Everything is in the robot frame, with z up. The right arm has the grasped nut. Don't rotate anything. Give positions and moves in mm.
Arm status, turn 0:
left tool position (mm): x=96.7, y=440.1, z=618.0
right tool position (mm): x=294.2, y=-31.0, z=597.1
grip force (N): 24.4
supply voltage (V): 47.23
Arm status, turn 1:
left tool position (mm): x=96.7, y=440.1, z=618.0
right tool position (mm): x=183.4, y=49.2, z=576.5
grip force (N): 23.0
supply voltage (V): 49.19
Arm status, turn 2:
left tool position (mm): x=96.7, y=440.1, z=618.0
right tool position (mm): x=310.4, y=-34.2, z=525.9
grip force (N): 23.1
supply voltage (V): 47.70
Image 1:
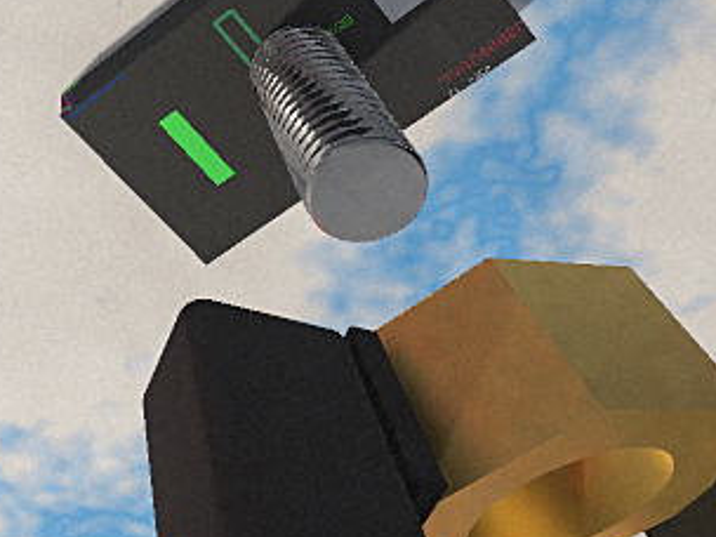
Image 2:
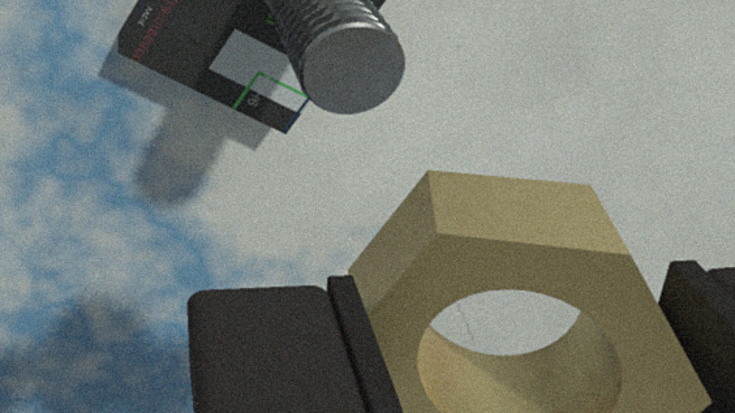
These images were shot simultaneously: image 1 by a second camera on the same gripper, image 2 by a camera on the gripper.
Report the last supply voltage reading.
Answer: 47.70 V
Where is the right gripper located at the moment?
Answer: x=310.4, y=-34.2, z=525.9
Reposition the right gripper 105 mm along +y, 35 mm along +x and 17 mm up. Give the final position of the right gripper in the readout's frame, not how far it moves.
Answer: x=345.4, y=70.8, z=542.9
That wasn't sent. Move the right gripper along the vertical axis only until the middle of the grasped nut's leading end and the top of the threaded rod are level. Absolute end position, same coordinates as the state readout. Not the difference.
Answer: x=310.4, y=-34.2, z=487.2
